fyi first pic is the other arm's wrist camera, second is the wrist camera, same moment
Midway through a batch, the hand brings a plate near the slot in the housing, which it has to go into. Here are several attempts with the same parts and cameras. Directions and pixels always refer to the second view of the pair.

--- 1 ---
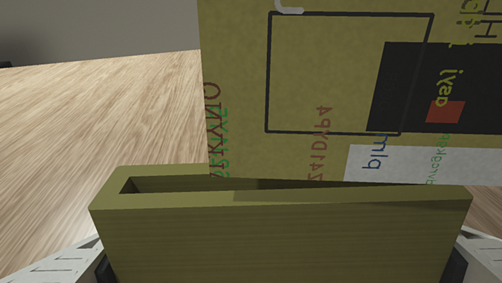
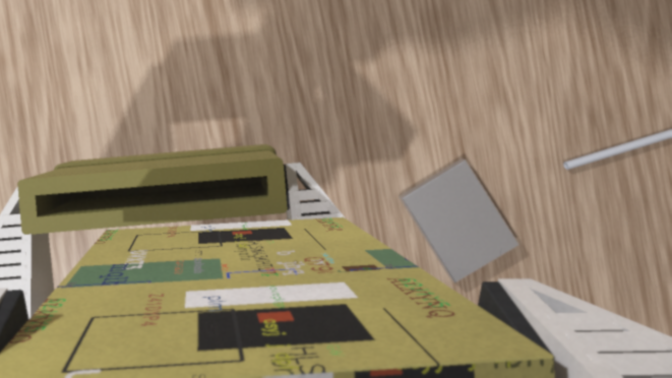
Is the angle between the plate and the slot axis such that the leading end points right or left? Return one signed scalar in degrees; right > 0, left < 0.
-3

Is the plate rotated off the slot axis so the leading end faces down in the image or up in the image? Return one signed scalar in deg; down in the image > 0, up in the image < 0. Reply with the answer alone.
0

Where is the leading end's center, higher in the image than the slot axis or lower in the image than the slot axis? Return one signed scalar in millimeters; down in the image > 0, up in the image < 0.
8.0

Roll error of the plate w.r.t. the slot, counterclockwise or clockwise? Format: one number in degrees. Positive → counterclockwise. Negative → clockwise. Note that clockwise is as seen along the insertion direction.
-2

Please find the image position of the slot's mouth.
(151, 196)

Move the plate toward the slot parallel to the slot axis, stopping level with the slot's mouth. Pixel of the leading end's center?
(225, 225)

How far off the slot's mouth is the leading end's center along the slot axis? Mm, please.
7.2 mm

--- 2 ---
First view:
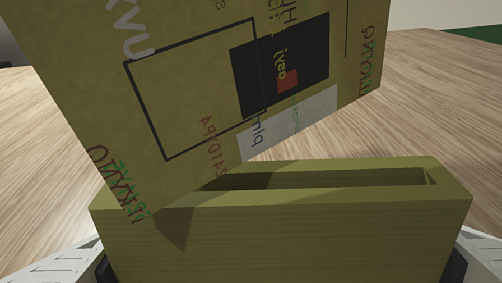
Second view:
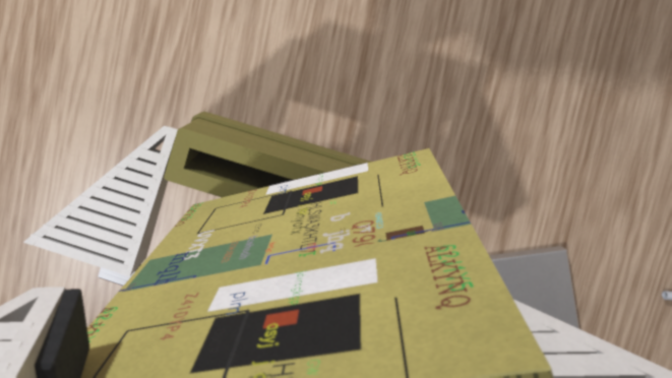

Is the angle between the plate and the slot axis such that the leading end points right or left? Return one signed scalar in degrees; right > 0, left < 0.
8

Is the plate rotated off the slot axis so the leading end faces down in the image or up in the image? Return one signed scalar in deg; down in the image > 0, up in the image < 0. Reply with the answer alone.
-6

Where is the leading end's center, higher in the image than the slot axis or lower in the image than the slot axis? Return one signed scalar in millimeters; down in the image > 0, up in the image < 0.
-3.8

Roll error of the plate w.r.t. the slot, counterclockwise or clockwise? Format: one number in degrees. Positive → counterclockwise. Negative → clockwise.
33

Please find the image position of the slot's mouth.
(299, 193)

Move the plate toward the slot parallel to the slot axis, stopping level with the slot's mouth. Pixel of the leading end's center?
(303, 179)

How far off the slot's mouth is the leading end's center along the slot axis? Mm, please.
7.7 mm

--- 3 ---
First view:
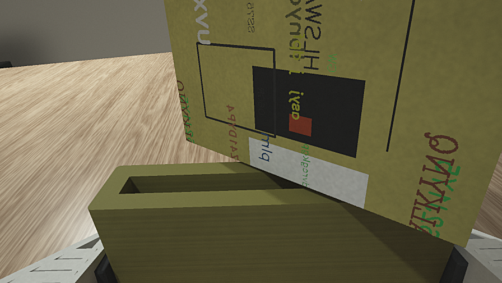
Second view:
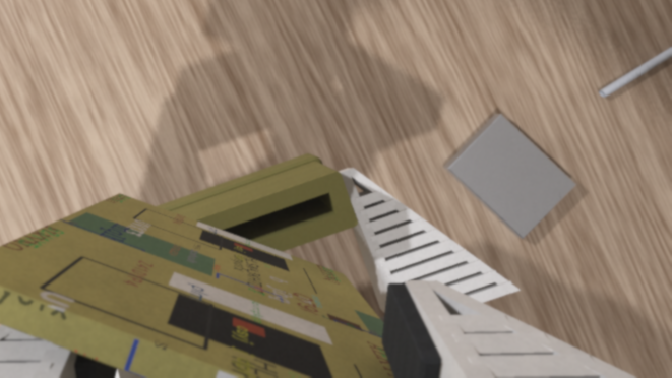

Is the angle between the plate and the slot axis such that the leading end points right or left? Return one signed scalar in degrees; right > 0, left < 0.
1

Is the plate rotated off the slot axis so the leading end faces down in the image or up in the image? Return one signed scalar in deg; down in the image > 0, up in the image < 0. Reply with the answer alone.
2

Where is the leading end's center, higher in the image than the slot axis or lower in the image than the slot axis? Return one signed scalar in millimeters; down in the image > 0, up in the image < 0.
-1.2

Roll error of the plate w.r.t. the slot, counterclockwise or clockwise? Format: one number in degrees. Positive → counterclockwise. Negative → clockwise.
-39

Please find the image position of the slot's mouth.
(217, 243)

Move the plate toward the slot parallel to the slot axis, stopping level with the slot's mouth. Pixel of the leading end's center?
(228, 239)

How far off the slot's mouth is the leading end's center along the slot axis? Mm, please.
1.2 mm

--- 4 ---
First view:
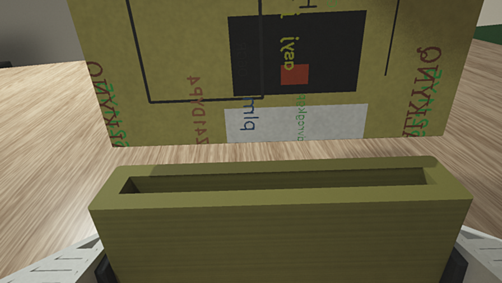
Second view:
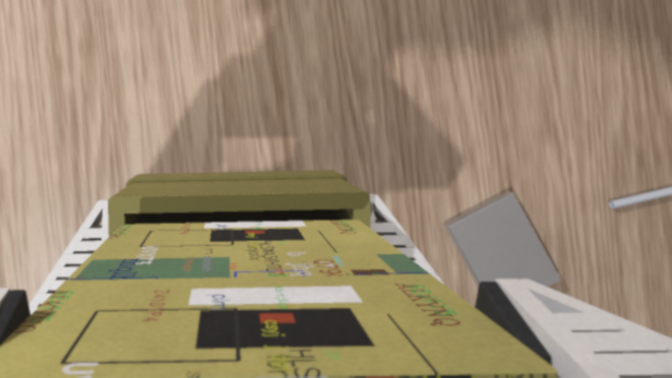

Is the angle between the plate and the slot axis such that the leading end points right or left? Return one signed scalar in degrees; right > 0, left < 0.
0

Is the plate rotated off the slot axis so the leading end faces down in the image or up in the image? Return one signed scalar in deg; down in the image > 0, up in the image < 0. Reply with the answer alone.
0

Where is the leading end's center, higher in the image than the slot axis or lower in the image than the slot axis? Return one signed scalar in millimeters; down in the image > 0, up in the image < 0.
0.0

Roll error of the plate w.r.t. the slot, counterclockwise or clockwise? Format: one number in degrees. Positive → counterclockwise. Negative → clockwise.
0

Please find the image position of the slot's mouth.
(238, 221)

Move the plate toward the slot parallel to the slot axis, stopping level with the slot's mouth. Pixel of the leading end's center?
(238, 221)

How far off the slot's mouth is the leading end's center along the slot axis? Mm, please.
10.4 mm

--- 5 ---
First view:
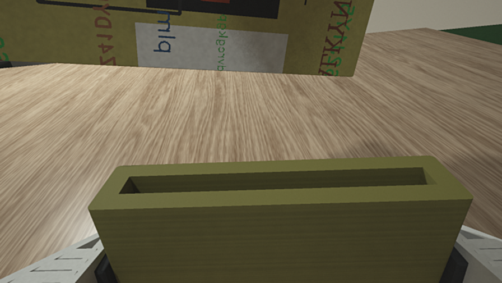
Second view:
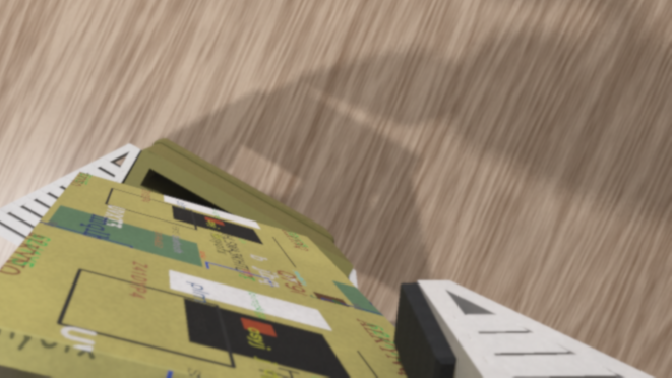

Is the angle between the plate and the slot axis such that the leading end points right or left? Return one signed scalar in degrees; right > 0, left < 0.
-7

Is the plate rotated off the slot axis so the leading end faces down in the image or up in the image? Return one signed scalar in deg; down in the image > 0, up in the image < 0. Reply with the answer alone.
-4

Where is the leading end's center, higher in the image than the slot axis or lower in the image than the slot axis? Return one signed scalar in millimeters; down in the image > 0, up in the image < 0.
-9.3

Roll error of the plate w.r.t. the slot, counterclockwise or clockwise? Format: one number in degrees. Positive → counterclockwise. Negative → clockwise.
12

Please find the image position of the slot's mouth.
(236, 228)

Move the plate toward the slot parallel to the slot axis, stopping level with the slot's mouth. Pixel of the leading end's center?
(199, 198)

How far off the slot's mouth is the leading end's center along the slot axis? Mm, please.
24.4 mm
